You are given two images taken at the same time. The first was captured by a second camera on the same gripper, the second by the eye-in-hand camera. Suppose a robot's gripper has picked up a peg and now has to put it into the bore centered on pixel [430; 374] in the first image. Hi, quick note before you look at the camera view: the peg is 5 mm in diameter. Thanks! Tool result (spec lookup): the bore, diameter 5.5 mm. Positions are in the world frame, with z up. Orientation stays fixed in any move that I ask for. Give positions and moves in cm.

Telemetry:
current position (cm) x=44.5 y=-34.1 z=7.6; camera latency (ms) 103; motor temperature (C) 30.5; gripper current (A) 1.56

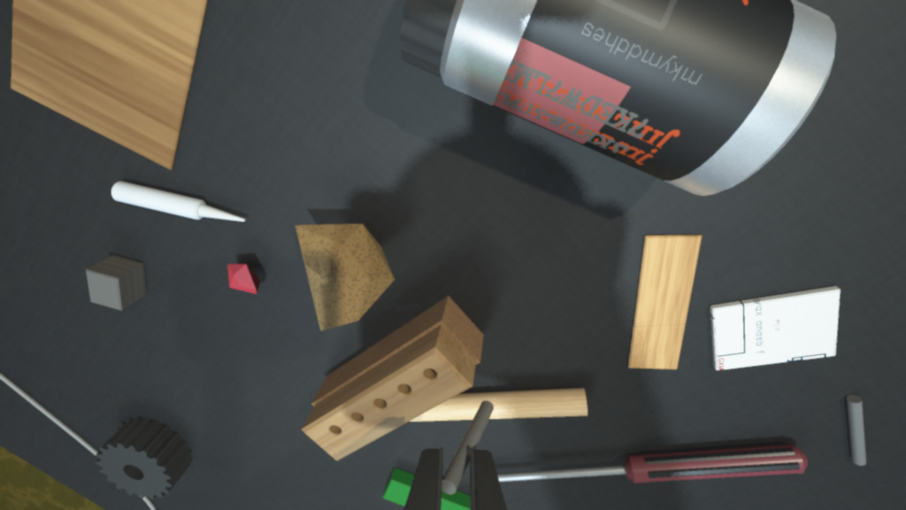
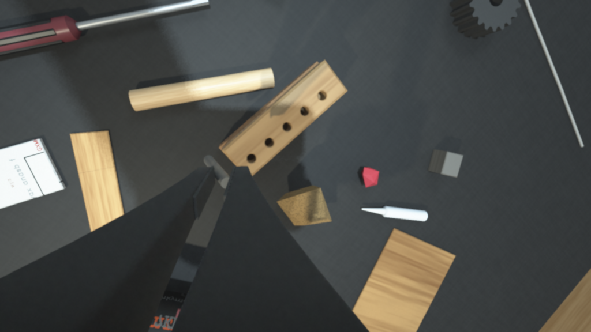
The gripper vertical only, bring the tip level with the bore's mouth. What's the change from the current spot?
x=0.0 y=0.0 z=-1.2
